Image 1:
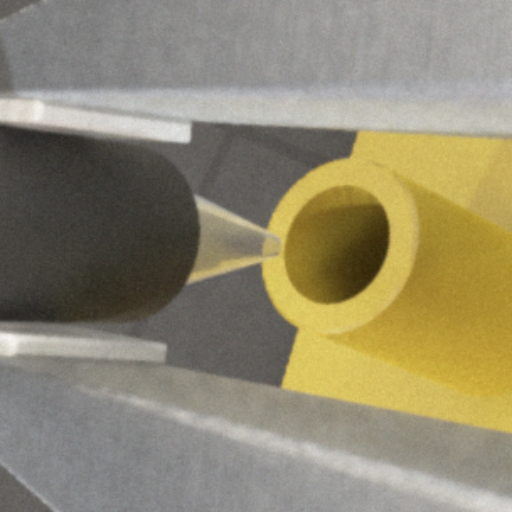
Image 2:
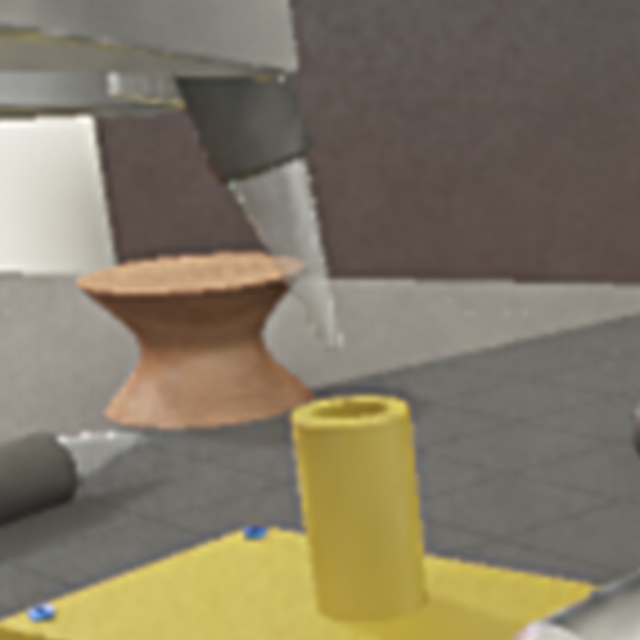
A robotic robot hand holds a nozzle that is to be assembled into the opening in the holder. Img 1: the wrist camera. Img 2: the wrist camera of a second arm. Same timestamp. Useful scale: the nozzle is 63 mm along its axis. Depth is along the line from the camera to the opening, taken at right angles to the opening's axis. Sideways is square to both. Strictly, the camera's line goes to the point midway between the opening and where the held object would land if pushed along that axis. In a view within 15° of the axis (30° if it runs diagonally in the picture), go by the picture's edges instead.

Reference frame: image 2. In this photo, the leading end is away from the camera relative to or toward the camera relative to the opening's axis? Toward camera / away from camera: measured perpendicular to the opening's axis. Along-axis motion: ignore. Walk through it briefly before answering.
Image 2: leading end at [333, 348], opening at [350, 410]
Image 1: leading end at [271, 246], opening at [335, 244]
Let g be the gap along the axis, d the offset away from image 2's camera, and s the offset to the right in image 2
s ≈ -1.5 mm
In image 2 it looks 9.4 mm out along the axis: 0.98 g + 0.21 d = 9.4
In image 1 it looks 2.8 mm across the axis (down is positive): 0.81 d - 0.59 s = 2.8
Solving: g = 9.1 mm, d = 2.4 mm
Answer: away

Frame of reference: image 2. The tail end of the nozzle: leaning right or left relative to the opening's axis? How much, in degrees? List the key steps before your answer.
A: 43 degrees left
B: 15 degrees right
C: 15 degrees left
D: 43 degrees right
Leading end at [333, 348]
30 mm back along its center line: [259, 151]
If it were straight, that would be at [310, 141]
The difference has a component of 52.2 px left
At about 6.81 px/mm, that's 52.2 / 6.81 = 7.7 mm
Its tail end leans asin(7.7 / 30) = 15° that way, so its leading end points right
Answer: C
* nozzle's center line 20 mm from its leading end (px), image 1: [170, 237]
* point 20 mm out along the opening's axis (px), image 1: [221, 191]
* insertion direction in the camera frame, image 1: [0.69, 0.24, 0.68]
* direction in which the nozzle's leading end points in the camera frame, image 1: [0.60, 0.02, 0.80]
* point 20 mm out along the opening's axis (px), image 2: [335, 277]
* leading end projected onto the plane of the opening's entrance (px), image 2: [340, 407]
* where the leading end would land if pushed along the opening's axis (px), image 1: [322, 268]
